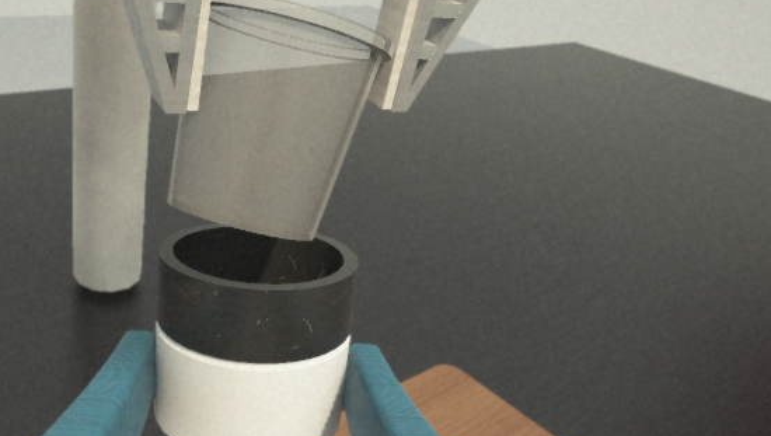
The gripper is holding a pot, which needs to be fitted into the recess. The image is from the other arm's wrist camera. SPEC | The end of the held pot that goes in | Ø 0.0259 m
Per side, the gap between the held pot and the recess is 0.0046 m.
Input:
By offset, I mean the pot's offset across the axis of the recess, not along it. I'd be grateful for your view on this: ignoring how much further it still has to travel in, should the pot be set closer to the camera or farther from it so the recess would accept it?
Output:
farther
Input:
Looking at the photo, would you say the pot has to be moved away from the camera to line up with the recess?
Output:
Yes
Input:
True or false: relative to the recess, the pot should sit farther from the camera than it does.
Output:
True
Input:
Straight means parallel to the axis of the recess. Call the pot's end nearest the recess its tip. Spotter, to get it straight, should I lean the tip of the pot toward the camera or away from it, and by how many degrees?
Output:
Away from the camera, 10°
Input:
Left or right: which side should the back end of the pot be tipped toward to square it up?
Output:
Left
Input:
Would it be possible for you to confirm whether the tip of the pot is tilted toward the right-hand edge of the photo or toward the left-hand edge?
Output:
It is tilted toward the left-hand edge.
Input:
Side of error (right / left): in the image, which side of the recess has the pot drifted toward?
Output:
Left
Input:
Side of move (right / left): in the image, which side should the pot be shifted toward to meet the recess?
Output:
Right
